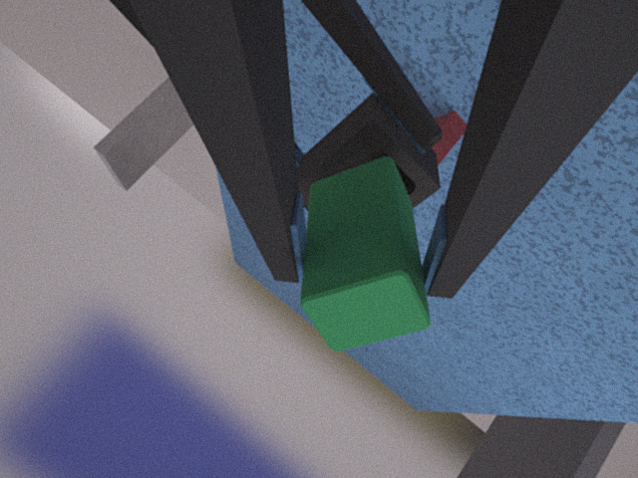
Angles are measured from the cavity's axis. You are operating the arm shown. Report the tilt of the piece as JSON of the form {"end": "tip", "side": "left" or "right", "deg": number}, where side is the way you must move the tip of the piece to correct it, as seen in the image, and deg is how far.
{"end": "tip", "side": "right", "deg": 5}
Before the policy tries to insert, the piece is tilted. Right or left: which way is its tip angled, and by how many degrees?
Left, 5 degrees
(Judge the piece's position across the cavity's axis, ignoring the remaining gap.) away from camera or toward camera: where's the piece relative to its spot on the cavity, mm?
toward camera, 2.0 mm
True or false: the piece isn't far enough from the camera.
True
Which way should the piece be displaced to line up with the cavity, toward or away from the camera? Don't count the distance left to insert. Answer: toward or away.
away
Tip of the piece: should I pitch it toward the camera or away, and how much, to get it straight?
Away, 5°
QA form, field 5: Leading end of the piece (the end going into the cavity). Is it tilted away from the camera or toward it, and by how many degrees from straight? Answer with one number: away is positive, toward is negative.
-5°
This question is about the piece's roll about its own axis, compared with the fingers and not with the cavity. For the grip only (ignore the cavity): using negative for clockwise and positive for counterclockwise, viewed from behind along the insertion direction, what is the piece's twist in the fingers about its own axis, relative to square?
25°
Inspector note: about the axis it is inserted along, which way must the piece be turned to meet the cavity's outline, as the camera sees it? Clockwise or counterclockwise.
counterclockwise
